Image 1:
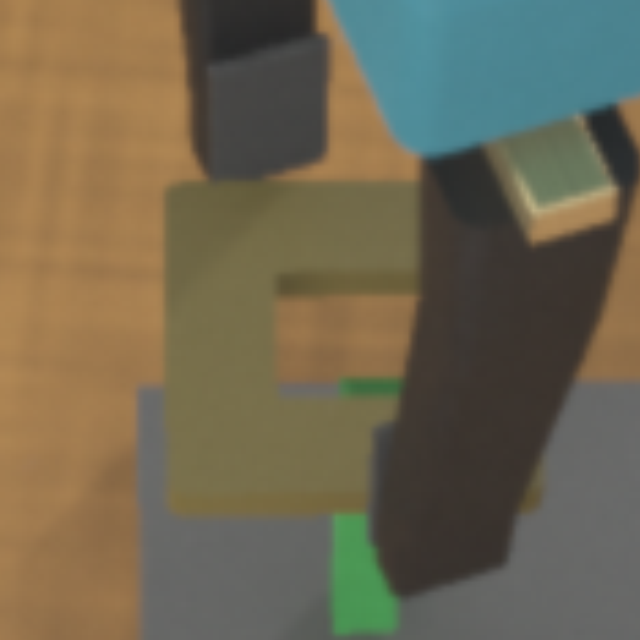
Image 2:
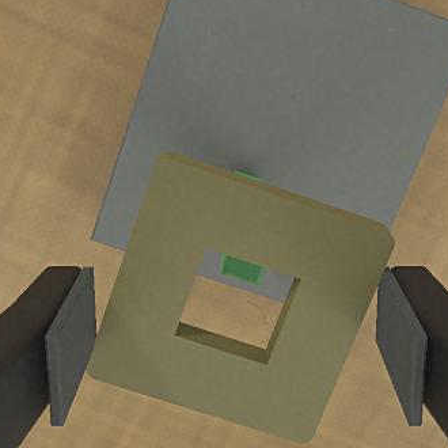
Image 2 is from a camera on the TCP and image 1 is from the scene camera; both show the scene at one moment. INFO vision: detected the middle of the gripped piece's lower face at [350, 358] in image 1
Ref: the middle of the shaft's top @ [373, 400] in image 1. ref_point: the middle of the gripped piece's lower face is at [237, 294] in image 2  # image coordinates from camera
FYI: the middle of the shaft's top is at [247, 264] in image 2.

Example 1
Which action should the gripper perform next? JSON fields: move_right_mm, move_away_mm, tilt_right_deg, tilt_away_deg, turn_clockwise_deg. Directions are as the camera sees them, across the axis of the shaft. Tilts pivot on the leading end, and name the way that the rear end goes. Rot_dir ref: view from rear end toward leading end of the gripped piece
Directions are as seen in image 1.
{"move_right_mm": 3.3, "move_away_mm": -0.9, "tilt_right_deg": 0, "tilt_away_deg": 0, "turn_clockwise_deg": 0}

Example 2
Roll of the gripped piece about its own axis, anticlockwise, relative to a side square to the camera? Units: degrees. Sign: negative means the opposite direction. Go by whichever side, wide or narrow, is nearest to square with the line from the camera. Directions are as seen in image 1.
4

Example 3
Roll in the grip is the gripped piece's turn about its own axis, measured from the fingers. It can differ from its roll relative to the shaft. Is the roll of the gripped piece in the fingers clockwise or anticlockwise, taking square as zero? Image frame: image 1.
Clockwise

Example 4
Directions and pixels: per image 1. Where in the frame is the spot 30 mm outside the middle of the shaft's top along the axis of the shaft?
[380, 271]

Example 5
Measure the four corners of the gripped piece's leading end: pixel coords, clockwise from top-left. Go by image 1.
[162, 207], [526, 204], [543, 514], [166, 518]

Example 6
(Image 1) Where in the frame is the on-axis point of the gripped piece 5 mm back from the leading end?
[351, 337]

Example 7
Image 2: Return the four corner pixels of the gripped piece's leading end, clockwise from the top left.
[161, 147], [391, 225], [306, 427], [89, 359]

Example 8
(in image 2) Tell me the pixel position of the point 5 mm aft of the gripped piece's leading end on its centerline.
[237, 306]

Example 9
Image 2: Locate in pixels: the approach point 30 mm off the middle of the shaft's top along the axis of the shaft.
[250, 338]

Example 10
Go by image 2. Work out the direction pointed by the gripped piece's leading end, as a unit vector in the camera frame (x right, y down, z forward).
[0.00, -0.20, 0.98]

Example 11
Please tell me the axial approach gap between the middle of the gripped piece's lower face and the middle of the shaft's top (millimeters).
8 mm

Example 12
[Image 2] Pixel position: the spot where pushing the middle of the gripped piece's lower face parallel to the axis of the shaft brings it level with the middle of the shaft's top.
[237, 276]

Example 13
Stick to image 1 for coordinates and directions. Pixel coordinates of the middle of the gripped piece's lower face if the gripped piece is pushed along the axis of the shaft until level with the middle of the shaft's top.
[348, 393]

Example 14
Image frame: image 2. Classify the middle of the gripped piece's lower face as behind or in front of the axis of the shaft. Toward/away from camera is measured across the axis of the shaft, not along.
Behind

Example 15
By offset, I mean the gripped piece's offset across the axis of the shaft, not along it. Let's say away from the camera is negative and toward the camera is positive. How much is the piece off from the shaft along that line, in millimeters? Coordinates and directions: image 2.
-3 mm
